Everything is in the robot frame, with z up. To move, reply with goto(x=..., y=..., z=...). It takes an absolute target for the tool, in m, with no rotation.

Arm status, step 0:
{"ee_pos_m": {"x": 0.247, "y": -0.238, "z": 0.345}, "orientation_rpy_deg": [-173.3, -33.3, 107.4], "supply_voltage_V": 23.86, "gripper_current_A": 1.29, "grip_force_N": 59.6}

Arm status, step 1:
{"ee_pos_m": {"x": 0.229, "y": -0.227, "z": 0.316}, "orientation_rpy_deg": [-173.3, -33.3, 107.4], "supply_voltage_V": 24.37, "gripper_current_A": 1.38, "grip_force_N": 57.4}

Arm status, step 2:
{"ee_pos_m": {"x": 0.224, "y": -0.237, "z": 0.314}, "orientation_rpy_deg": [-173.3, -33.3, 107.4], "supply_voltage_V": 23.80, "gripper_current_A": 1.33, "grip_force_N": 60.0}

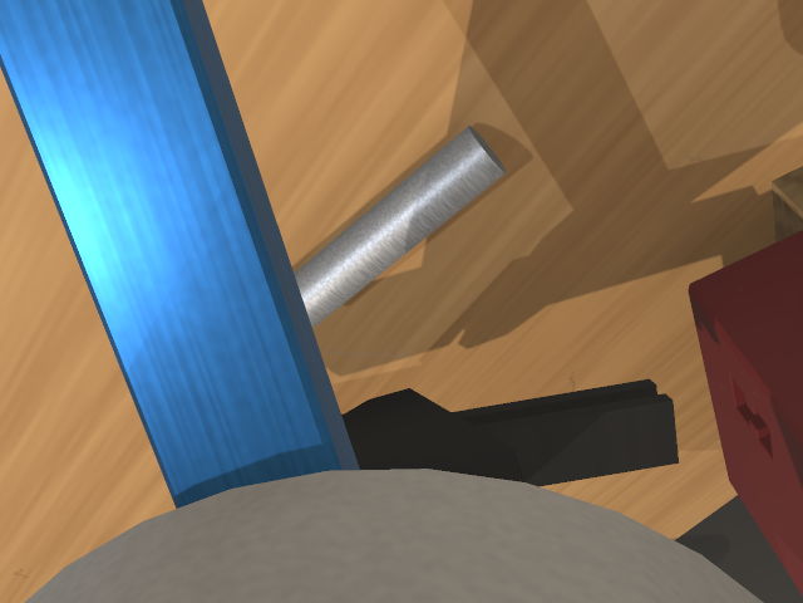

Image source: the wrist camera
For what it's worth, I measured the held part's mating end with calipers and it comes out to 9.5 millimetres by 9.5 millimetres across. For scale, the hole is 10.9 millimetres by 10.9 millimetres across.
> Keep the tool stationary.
goto(x=0.224, y=-0.237, z=0.314)
